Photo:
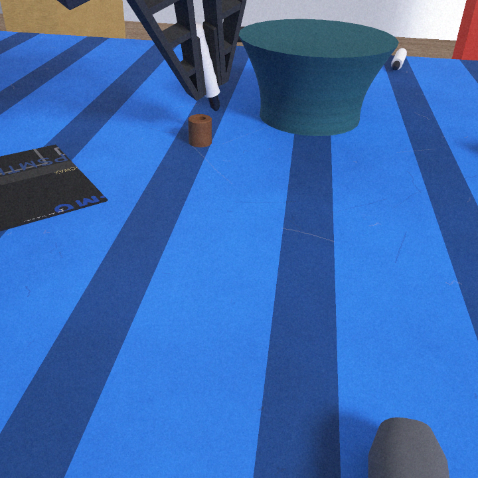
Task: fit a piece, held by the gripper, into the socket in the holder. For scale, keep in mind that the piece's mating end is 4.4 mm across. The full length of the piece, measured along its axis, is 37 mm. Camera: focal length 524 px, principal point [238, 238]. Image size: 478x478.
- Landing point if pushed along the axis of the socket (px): [216, 114]
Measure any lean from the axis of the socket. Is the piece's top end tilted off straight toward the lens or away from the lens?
Toward the lens, 11 degrees.
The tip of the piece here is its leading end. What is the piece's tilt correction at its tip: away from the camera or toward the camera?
The tip needs 11° toward the camera.
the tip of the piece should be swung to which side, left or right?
left
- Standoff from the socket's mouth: 0.002 m
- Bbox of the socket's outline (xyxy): [194, 116, 205, 120]
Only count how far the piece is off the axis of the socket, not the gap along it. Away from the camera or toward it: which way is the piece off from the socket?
away
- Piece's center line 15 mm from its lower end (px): [207, 78]
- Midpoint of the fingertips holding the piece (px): [207, 87]
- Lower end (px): [216, 109]
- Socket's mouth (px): [199, 118]
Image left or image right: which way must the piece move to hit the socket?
Image left
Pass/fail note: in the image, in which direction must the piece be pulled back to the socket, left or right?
Left
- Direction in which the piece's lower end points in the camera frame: [0.21, 0.68, 0.70]
